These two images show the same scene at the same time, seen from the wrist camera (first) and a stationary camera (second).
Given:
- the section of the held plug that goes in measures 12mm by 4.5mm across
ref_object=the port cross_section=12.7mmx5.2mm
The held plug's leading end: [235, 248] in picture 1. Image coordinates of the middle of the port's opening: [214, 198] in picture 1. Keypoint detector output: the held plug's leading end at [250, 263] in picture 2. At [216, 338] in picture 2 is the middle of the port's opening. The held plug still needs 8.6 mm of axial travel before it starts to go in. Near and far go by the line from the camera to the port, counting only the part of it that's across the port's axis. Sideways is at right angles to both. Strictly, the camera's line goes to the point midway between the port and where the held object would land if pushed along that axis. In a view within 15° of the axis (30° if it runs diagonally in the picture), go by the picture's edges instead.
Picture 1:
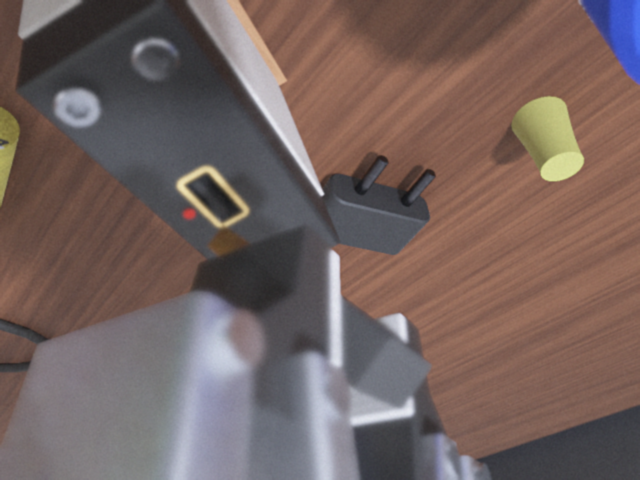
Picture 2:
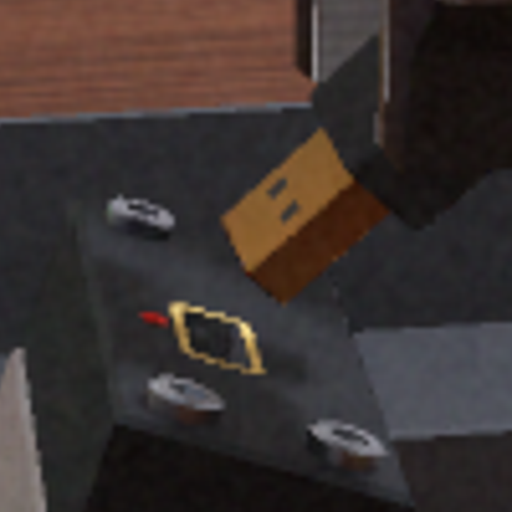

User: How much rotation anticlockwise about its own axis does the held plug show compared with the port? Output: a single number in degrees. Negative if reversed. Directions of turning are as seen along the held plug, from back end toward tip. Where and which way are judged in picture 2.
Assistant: 8
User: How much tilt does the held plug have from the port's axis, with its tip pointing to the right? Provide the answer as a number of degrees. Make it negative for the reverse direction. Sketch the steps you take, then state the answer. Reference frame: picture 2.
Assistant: Tip at [250, 263]
10 mm back along its center line: [342, 181]
If it were straight, that would be at [290, 153]
The difference has a component of 58.3 px to the right
At about 12.68 px/mm, that's 58.3 / 12.68 = 4.6 mm
Its back end leans asin(4.6 / 10) = 27° that way, so its tip points to the left
=> -27
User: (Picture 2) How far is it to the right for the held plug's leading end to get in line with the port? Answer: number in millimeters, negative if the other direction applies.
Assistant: -0.5
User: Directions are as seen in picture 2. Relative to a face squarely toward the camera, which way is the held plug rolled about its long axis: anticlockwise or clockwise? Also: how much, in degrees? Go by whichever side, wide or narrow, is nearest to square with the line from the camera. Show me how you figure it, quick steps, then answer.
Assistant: Across its tip, its midline runs from [231, 246] to [270, 279]
Square to the camera, that would run from [231, 243] to [270, 282]
So it's rolled about 24° anticlockwise
=> anticlockwise, 24 degrees
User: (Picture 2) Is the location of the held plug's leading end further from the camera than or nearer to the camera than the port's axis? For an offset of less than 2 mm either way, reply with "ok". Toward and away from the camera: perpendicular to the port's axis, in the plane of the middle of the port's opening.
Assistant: nearer
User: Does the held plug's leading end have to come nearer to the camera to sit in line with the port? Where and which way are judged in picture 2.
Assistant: no
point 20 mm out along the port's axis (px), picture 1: [234, 286]
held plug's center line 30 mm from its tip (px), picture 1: [355, 343]
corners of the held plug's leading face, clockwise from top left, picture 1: [222, 223], [262, 251], [248, 271], [206, 245]
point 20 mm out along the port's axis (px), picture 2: [294, 122]
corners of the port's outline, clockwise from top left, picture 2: [180, 307], [239, 323], [253, 370], [191, 353]
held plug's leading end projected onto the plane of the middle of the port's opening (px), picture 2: [217, 355]
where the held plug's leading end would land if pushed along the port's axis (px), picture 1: [227, 214]
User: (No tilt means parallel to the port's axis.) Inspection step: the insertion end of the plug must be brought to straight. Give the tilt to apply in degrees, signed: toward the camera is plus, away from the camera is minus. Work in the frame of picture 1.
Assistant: 11°
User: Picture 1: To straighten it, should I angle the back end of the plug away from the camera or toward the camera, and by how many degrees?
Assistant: Away from the camera, 11 degrees
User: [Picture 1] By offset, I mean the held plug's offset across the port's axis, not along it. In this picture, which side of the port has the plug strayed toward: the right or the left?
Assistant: It has strayed toward the right.
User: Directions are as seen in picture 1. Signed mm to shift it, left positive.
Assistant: 1.6 mm
